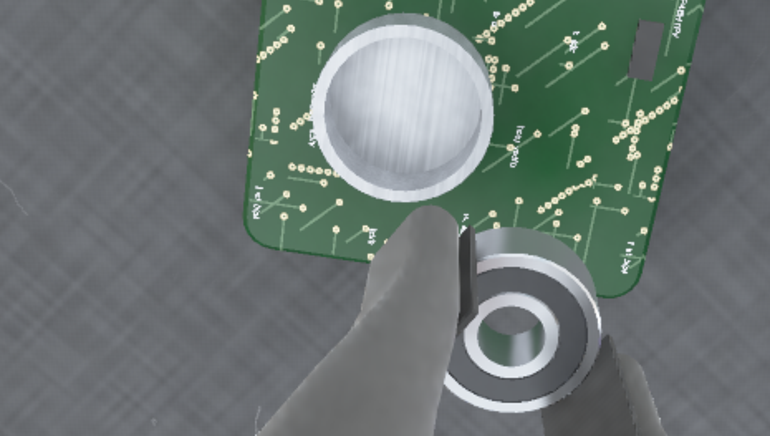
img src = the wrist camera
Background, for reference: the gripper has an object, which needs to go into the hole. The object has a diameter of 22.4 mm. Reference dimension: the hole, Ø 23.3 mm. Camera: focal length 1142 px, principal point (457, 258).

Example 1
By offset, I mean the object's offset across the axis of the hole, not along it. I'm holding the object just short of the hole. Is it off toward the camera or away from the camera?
It's off away from the camera.

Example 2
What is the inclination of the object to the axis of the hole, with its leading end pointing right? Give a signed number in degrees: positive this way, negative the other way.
2

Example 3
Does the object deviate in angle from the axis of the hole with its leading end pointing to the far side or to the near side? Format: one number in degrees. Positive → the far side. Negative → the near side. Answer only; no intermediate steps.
-2

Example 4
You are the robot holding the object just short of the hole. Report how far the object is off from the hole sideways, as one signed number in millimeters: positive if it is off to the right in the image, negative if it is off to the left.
+16.0 mm

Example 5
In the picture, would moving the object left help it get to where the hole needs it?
Yes
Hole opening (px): (402, 116)
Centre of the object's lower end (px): (511, 306)
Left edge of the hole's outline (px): (324, 113)
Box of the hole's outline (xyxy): [324, 37, 481, 190]
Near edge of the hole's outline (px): (404, 37)
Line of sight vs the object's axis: 26°
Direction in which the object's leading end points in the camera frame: [0.04, -0.40, 0.91]
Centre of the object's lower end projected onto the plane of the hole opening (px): (505, 232)
